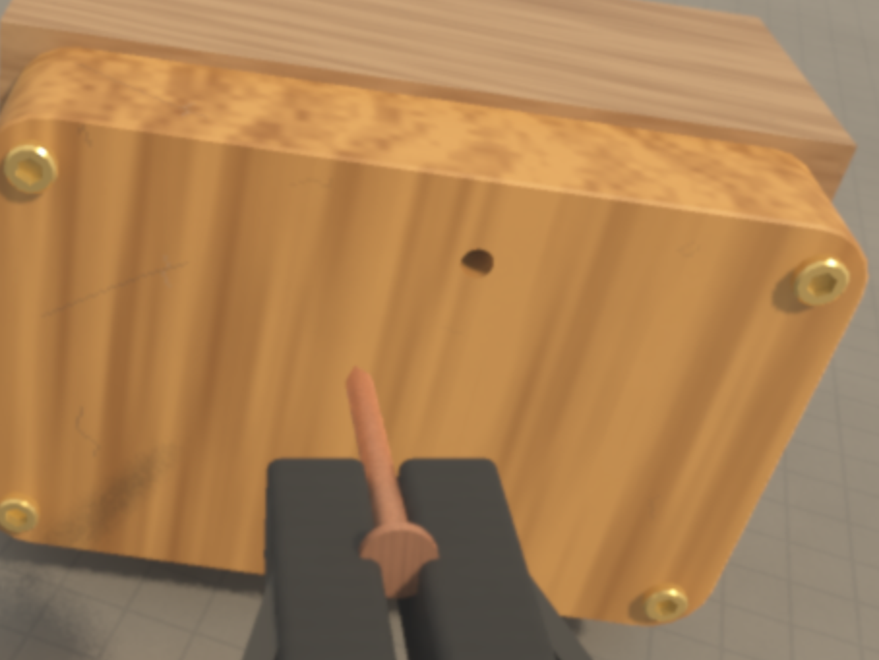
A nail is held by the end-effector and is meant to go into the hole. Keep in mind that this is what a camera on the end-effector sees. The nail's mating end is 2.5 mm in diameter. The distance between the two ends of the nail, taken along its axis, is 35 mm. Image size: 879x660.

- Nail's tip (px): [355, 367]
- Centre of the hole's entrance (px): [477, 263]
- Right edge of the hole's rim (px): [494, 261]
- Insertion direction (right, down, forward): [0.07, -0.61, 0.79]
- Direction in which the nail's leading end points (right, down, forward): [0.02, -0.44, 0.90]
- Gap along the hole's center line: 18.4 mm
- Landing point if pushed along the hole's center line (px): [352, 267]
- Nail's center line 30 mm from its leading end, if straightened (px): [363, 595]
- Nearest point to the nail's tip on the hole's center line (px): [496, 364]
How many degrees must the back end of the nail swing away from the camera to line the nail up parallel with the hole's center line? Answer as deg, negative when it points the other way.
+11
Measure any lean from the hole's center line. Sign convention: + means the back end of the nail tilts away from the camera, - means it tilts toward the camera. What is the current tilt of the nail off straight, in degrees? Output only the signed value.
-11
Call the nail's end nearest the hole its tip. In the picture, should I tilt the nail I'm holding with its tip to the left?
No
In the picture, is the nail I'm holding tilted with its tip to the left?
Yes
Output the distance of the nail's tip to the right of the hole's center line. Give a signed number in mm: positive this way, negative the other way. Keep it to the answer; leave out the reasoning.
-12.7
